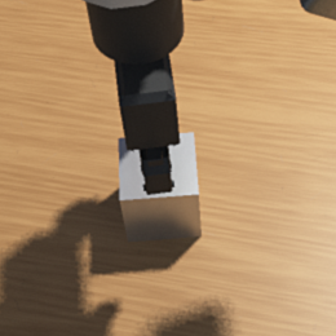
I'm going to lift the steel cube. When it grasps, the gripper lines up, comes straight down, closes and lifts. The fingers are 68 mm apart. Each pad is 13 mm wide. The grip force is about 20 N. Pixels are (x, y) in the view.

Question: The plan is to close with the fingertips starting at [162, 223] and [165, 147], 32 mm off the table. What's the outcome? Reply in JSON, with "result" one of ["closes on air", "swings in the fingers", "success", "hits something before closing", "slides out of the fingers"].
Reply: {"result": "success"}
